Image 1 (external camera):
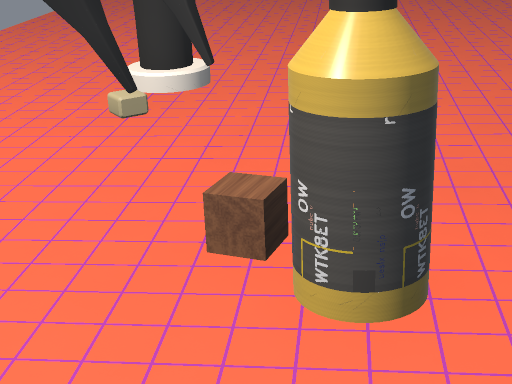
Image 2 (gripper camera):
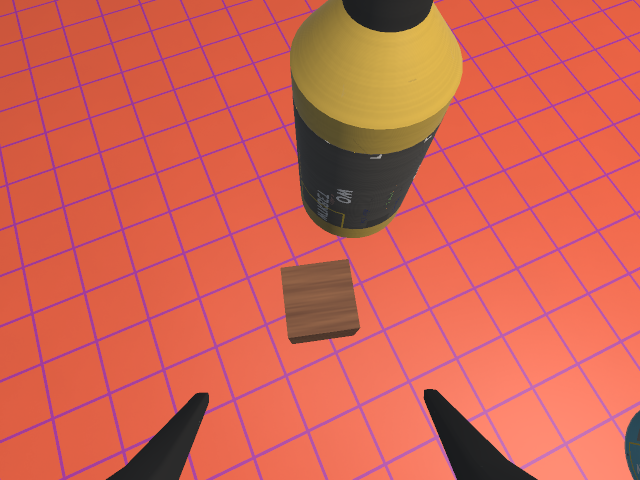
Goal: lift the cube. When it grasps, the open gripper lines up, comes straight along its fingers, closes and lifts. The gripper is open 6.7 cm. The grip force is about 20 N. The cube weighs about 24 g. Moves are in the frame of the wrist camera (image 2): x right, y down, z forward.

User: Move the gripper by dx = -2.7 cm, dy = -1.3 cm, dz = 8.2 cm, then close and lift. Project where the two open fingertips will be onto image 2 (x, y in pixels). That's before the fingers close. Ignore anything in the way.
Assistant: (202, 309) and (331, 308)

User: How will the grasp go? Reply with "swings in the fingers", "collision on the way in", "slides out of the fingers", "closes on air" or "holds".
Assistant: collision on the way in

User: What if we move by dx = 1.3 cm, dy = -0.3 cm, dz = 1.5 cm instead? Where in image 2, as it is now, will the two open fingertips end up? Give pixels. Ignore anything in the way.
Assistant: (258, 372) and (449, 370)

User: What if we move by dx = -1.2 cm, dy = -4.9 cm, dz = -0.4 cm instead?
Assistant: (165, 240) and (387, 238)

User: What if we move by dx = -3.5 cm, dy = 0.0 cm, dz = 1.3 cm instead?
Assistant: (119, 381) and (313, 378)

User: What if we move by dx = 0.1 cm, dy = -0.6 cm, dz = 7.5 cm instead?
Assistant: (253, 324) and (386, 323)

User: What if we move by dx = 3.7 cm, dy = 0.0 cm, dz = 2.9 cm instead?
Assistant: (325, 367) and (498, 364)
